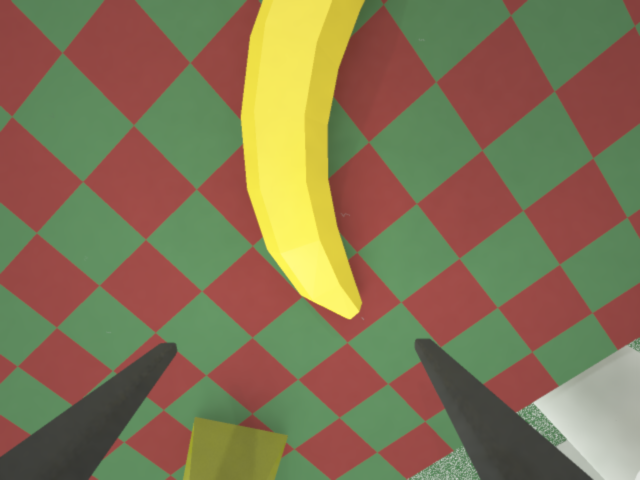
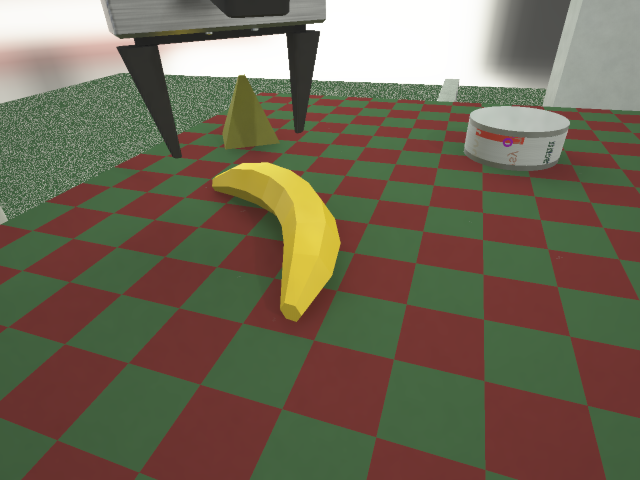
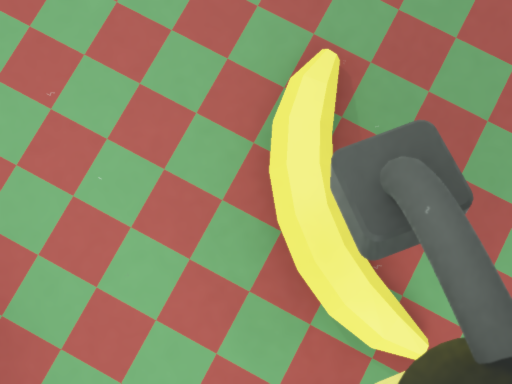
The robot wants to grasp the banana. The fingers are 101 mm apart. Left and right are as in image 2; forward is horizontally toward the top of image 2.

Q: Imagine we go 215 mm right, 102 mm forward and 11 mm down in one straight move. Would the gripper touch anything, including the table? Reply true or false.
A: false
